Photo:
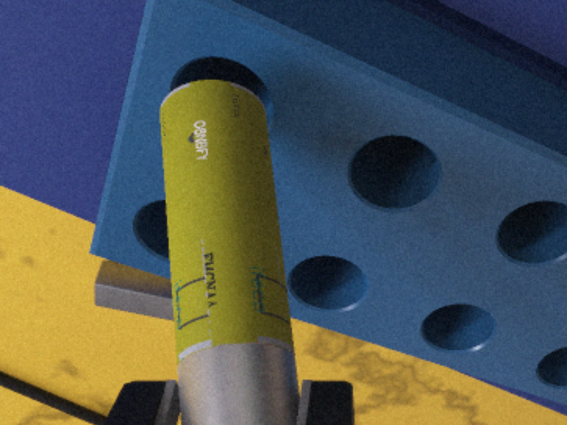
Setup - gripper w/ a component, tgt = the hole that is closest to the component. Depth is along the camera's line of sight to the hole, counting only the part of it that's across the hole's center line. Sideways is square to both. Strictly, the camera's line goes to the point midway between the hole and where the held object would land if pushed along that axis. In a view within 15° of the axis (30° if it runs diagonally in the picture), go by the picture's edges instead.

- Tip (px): (213, 114)
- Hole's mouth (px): (223, 105)
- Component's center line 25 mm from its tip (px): (223, 222)
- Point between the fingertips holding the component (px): (242, 388)
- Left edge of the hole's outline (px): (173, 87)
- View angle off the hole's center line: 35°
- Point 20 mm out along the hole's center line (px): (209, 162)
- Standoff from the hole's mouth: 1.3 cm
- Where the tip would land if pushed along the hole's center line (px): (222, 79)

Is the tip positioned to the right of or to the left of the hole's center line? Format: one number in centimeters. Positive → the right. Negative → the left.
-0.1

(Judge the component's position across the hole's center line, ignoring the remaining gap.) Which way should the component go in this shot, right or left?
It should go right.

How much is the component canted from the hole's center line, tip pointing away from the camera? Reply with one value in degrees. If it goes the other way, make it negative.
-14

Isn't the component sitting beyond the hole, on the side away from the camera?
No
